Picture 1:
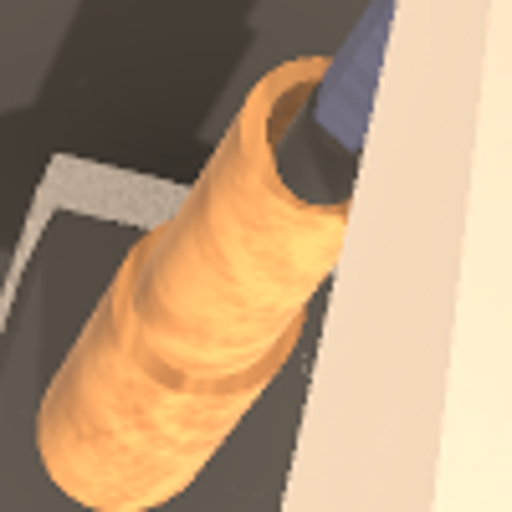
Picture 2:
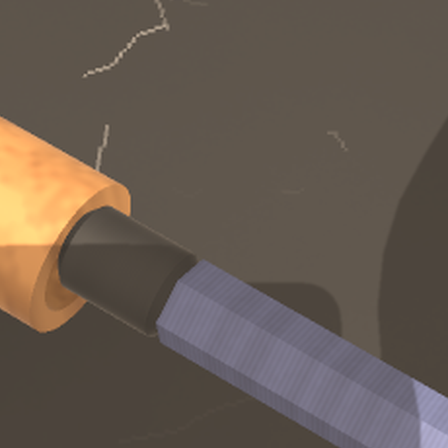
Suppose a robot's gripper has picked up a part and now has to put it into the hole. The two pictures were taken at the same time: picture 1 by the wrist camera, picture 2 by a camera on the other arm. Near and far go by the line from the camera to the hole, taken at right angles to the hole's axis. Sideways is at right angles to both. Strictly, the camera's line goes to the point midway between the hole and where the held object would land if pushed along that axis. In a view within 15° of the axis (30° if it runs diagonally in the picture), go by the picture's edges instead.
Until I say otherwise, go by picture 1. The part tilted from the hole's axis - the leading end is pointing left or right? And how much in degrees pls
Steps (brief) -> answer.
Leading end at x=318, y=166
10 mm back along its center line: x=354, y=114
If it were straight, that would be at x=354, y=114
The difference has a component of 0.0 px right
At about 11.54 px/mm, that's 0.0 / 11.54 = 0.0 mm
Its rear end leans asin(0.0 / 10) = 0° that way
Answer: 0°
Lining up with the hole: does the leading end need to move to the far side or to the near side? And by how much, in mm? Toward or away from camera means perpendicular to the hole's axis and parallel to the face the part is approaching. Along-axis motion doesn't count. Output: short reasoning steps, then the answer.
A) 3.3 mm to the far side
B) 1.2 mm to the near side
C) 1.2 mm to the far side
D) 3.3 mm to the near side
Picture 1: leading end at x=318, y=166, hole at x=326, y=134
Picture 2: leading end at x=78, y=241, hole at x=81, y=258
Let g be the gap along the axis, d the offset away from picture 1's camera, and s the offset to the right in picture 1
s ≈ 1.1 mm
In picture 1 it looks -2.7 mm out along the axis: 0.53 g + 0.85 d = -2.7
In picture 2 it looks -1.0 mm out along the axis: 0.93 g + 0.28 d - 0.22 s = -1.0
Solving: g = 0.2 mm, d = -3.3 mm
Answer: A
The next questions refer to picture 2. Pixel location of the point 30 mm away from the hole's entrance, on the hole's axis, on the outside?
x=357, y=418
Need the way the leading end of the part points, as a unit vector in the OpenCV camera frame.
[-0.85, -0.48, 0.21]
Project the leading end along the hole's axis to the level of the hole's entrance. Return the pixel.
x=77, y=240
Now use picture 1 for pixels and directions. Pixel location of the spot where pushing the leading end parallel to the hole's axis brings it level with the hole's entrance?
x=317, y=167
